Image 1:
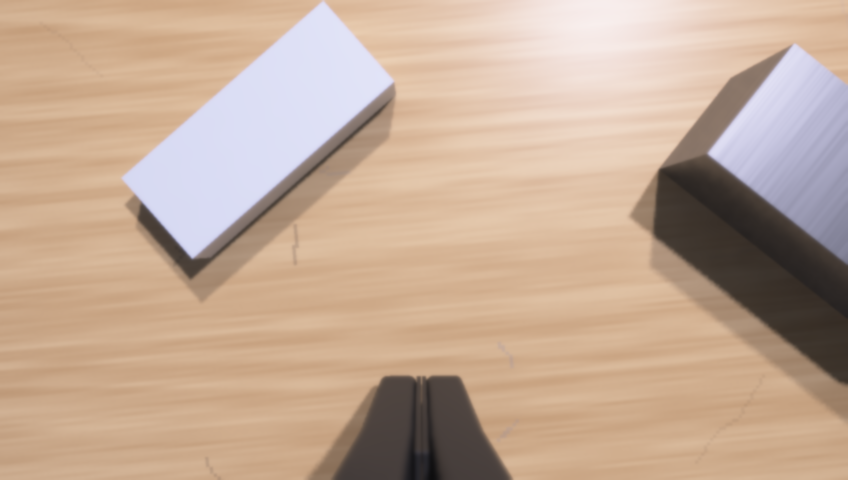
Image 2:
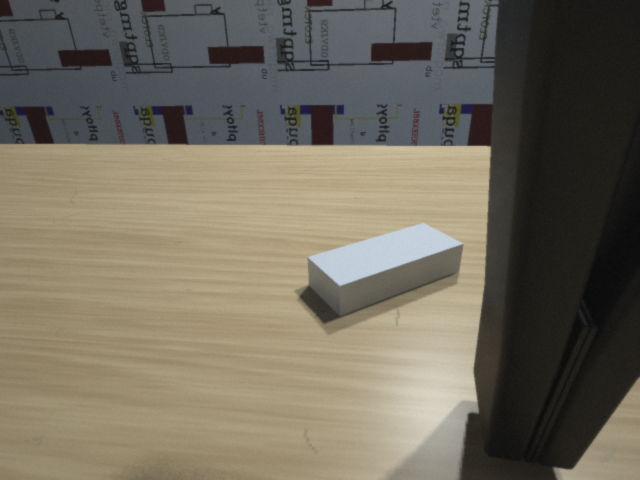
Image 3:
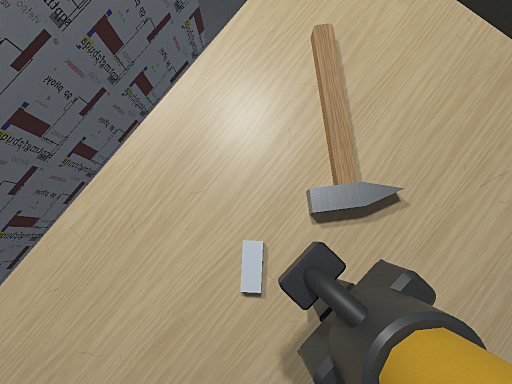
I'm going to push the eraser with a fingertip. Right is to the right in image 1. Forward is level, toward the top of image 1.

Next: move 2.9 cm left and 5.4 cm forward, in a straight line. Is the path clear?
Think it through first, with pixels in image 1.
Path of the gripper's tip: [421, 428] to [280, 166]
Height above the table: 0.7 cm to 0.7 cm
After 4.6 cm, a finger hits the eraser at [279, 183].
Answer: No
